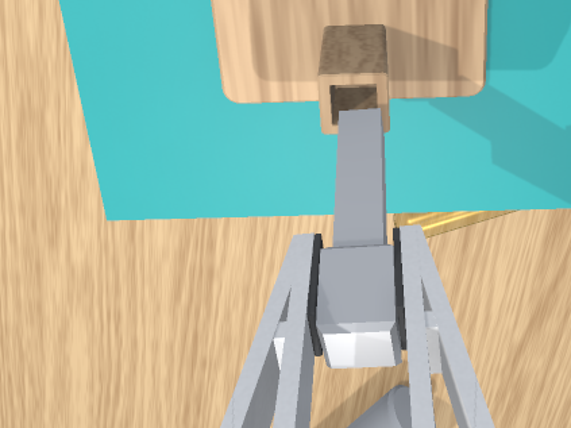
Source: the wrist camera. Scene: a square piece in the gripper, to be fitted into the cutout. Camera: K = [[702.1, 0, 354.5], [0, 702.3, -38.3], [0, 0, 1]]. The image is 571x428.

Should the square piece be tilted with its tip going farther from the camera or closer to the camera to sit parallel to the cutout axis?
Farther
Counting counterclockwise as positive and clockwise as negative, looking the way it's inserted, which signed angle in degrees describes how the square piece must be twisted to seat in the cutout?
-3.8°
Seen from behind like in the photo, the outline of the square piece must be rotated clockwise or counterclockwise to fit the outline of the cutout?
clockwise
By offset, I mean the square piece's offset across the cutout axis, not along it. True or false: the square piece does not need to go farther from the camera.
True
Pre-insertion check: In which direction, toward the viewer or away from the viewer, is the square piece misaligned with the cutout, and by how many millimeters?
Away from the viewer, 3.1 mm
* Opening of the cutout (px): (354, 105)
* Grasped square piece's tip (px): (362, 124)
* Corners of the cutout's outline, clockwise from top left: (329, 85), (376, 84), (378, 124), (332, 125)
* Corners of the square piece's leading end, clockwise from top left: (338, 111), (380, 108), (384, 137), (344, 140)
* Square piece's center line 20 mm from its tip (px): (361, 203)
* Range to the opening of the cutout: 15.4 cm
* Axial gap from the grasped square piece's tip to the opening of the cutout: 2.4 mm
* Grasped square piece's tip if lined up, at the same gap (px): (354, 111)
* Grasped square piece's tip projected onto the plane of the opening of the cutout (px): (362, 117)
